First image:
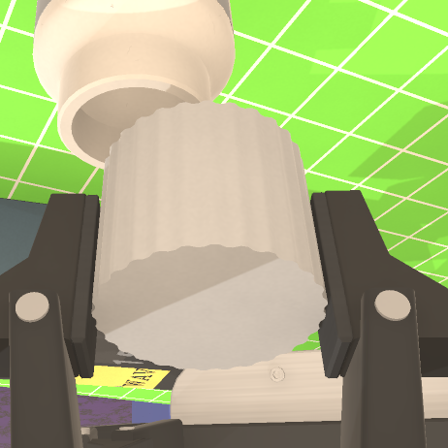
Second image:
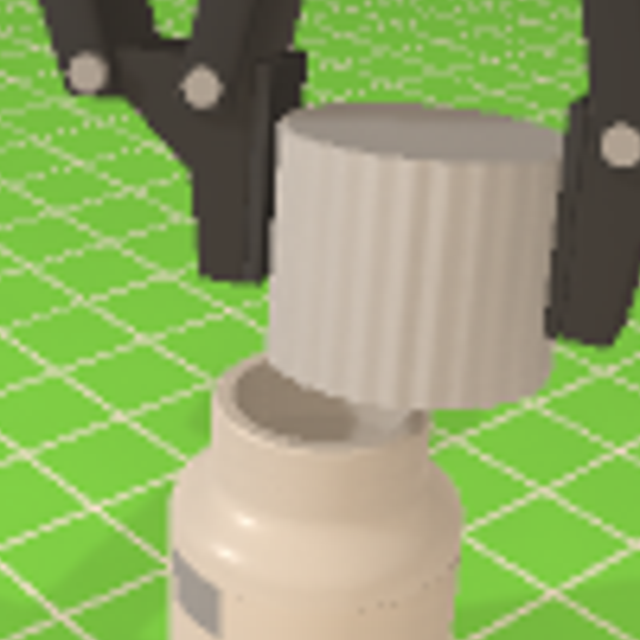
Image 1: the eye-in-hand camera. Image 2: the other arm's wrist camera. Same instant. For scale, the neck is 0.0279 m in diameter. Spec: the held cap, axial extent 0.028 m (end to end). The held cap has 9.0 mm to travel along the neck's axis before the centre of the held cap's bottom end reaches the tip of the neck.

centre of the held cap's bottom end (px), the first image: (202, 176)
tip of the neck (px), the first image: (135, 130)
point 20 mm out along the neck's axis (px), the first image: (137, 227)
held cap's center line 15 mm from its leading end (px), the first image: (205, 245)
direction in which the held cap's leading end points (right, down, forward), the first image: [0.02, -0.76, 0.65]
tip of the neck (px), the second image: (323, 395)
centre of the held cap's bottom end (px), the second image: (408, 359)
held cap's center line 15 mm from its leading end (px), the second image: (419, 239)
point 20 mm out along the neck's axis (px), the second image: (331, 250)
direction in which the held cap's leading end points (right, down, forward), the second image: [-0.07, 0.93, 0.37]
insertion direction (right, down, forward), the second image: [-0.06, 0.86, 0.51]
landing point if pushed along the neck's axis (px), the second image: (403, 423)
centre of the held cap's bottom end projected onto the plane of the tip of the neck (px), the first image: (199, 136)
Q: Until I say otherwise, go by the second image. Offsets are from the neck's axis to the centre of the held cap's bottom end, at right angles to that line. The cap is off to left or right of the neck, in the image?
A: Right
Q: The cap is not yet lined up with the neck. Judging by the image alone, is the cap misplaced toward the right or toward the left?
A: Toward the right
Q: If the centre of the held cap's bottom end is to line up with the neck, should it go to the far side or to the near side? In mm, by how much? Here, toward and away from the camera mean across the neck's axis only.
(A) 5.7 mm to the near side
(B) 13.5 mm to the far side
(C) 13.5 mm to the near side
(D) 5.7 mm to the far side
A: D
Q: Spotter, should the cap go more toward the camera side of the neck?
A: No
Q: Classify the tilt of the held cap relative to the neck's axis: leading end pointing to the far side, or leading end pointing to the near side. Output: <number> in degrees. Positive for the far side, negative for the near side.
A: -9.1
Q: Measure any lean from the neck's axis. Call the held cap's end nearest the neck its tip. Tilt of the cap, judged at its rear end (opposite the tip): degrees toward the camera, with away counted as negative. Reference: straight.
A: -9.1°
